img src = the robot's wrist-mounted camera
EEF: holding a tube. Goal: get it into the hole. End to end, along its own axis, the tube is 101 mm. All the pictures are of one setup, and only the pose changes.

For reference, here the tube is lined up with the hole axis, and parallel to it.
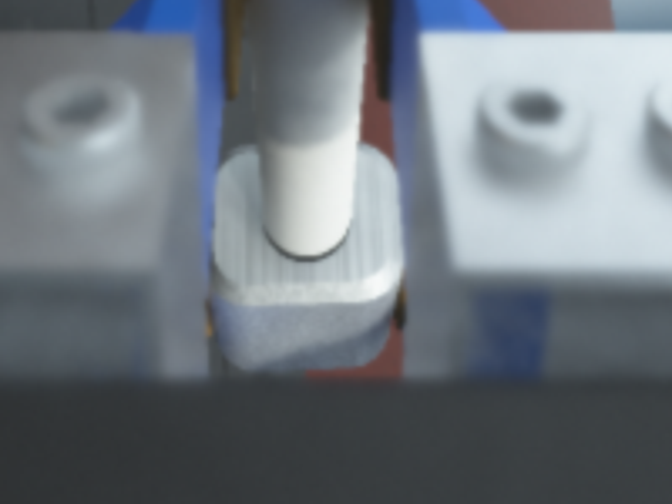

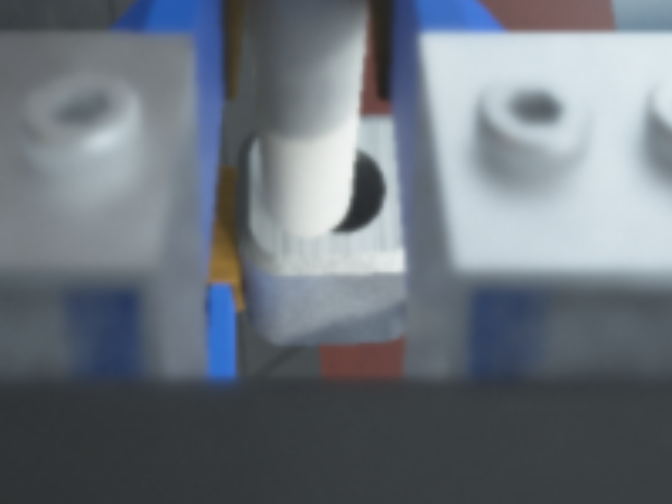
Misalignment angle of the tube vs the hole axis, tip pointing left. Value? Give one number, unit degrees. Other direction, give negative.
0

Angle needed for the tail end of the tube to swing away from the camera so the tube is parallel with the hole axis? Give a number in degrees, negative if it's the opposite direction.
2
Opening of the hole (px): [341, 188]
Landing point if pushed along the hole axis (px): [306, 193]

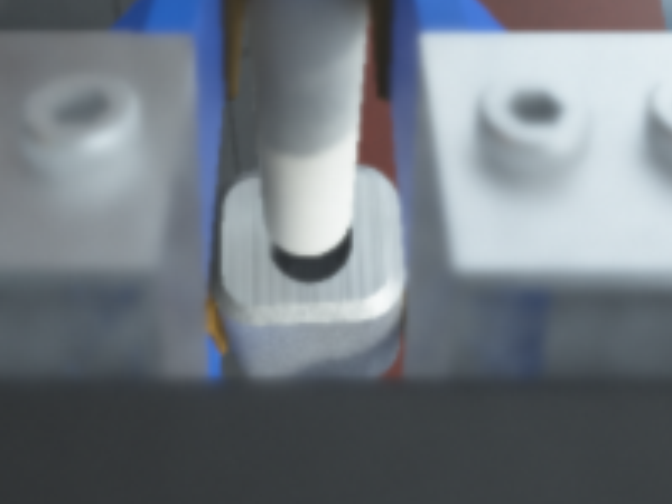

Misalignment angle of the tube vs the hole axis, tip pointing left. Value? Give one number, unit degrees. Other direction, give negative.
3
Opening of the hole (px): [310, 238]
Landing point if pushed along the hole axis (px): [310, 238]

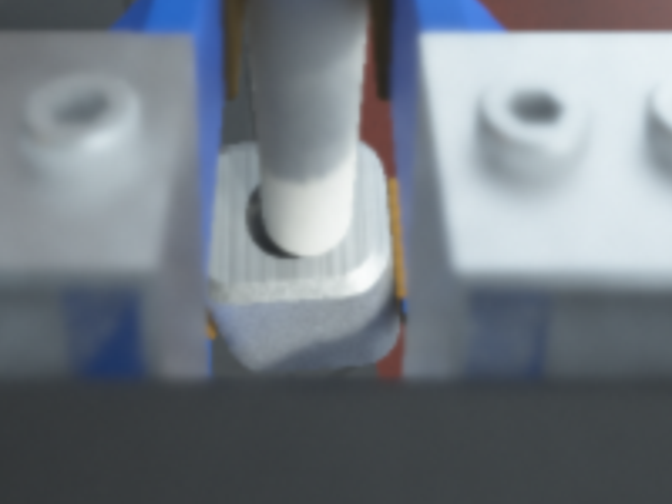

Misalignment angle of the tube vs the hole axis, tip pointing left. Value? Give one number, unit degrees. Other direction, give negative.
6

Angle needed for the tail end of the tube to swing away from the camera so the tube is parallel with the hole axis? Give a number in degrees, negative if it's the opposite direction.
2
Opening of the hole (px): [289, 213]
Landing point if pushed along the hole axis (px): [307, 212]

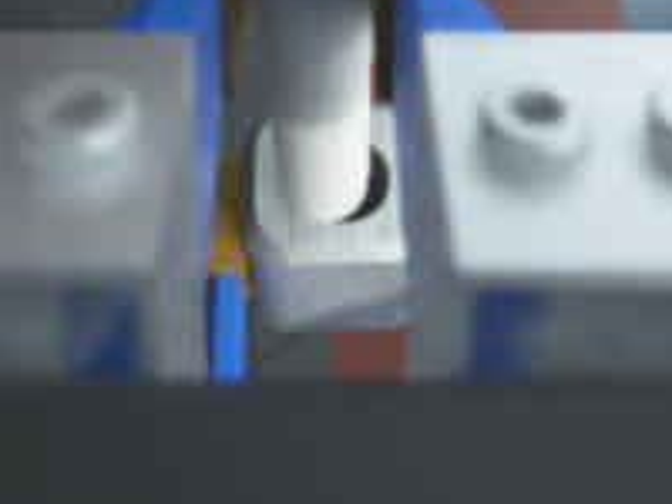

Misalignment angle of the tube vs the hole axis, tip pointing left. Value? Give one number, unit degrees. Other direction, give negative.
-1

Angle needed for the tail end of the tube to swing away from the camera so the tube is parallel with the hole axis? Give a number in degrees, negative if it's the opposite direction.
3
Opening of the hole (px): [346, 178]
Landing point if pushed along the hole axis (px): [323, 180]

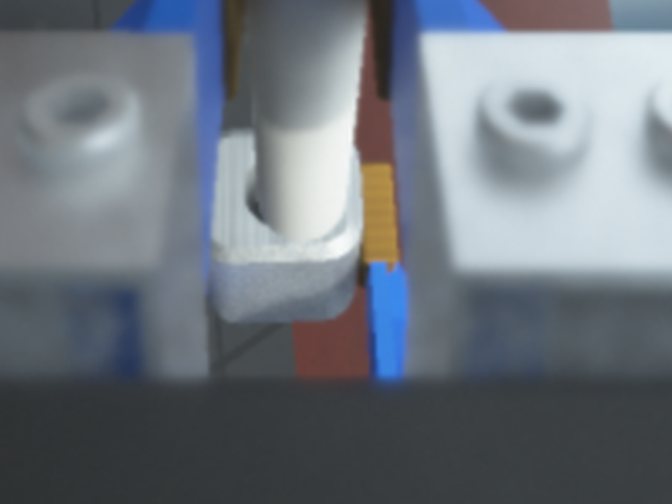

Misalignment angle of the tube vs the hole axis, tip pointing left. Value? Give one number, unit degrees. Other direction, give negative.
1

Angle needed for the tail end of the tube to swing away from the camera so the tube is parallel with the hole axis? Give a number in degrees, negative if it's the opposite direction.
1
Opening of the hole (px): [281, 189]
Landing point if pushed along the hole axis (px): [301, 264]

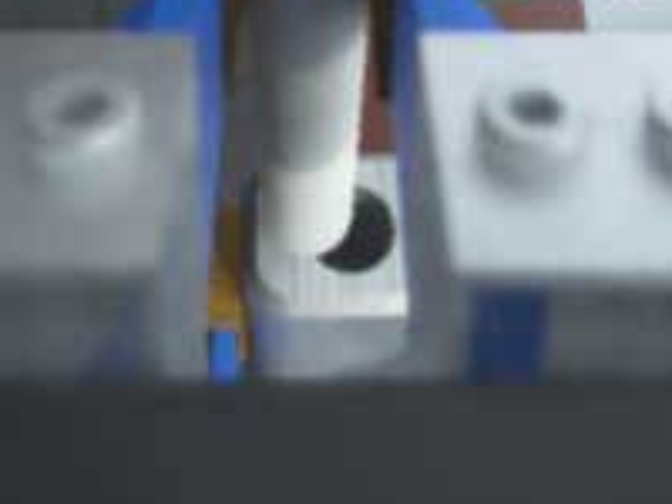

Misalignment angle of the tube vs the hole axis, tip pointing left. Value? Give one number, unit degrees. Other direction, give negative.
-1

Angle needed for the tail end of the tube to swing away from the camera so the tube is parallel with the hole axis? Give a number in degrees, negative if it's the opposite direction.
4
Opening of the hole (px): [350, 228]
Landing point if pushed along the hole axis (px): [306, 212]

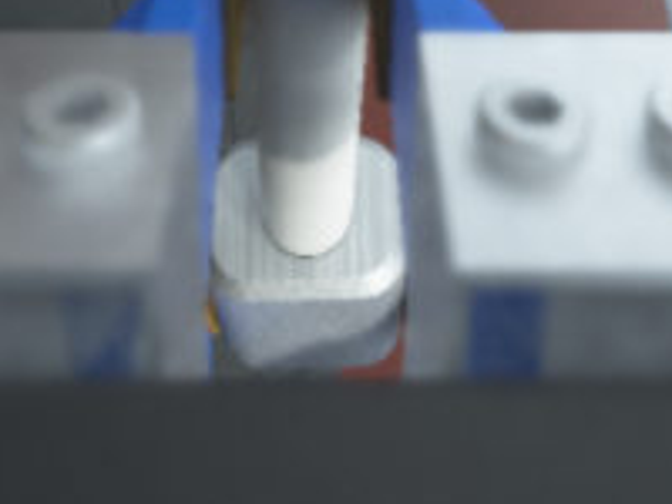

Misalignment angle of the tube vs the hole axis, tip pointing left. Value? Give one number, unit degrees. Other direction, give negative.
2

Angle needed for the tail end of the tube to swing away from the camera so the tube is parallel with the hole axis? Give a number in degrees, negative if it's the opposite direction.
1
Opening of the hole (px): [306, 212]
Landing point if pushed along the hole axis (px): [306, 211]
